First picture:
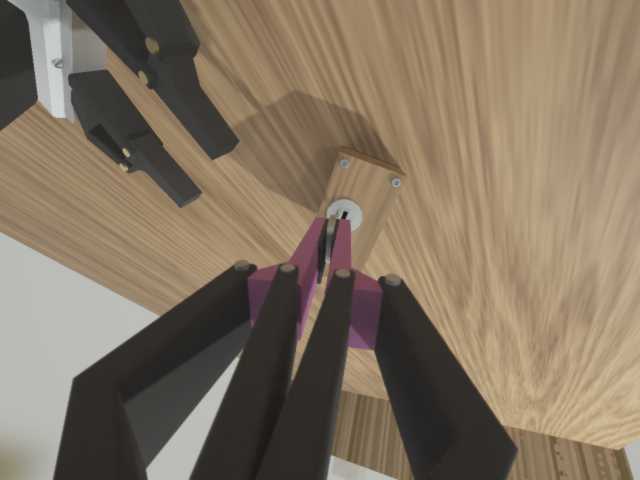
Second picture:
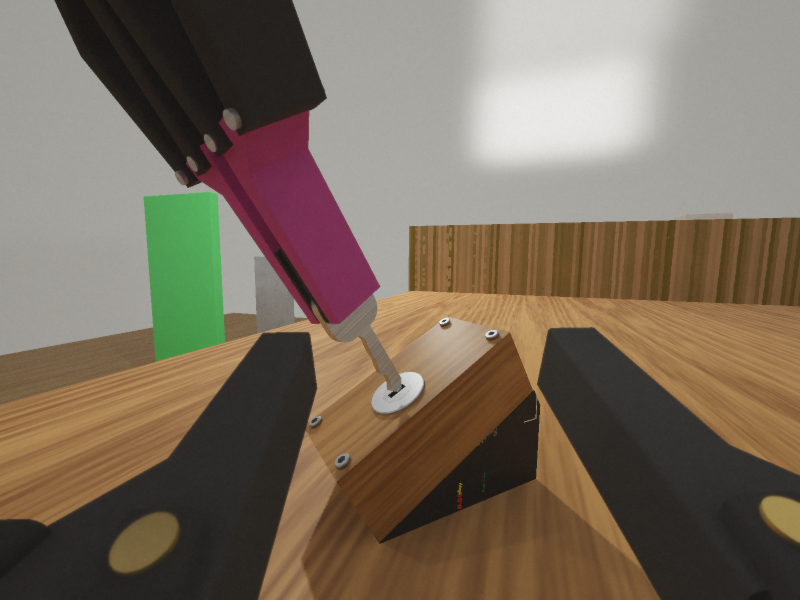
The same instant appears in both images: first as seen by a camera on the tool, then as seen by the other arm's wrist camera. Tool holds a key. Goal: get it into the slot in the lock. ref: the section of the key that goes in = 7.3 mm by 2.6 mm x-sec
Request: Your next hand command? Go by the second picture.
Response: Twist the key 17° clockwise, as seen from its back end. Move the key 1 mm left and 5 mm away from the camera. Then push it straight in.
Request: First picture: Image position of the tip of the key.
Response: (337, 215)
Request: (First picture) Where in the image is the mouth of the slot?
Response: (344, 216)
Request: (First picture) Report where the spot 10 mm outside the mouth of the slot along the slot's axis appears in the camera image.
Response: (343, 221)
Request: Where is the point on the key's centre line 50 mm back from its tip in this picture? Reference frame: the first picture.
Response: (330, 243)
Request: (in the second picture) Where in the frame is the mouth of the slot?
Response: (396, 390)
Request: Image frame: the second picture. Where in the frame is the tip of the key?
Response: (397, 389)
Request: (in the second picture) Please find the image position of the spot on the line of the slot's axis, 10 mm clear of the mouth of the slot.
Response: (386, 372)
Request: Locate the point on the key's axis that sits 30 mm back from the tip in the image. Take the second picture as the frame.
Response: (362, 332)
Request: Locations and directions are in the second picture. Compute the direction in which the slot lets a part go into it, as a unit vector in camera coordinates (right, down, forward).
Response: [0.42, 0.84, 0.34]
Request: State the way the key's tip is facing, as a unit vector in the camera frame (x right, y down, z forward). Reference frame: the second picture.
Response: [0.44, 0.82, 0.37]
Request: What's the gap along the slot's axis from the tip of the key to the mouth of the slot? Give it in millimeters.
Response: 3 mm
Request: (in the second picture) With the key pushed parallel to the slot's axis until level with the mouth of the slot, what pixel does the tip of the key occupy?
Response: (400, 395)
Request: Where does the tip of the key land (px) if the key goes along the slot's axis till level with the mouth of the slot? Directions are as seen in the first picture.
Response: (338, 213)
